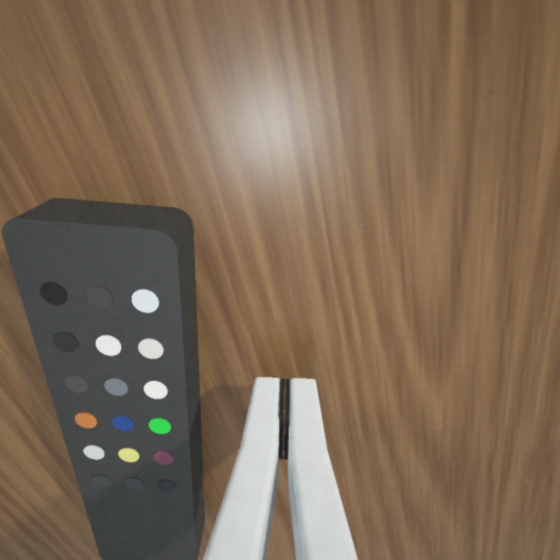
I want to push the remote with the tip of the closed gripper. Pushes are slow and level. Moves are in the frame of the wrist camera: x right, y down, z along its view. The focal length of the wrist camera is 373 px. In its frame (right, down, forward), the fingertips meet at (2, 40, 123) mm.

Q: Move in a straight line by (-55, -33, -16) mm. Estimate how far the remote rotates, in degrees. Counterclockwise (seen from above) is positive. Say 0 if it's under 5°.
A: 23

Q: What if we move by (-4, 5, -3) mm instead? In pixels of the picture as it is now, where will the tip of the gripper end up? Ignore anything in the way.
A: (273, 420)

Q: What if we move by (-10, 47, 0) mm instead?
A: (253, 541)
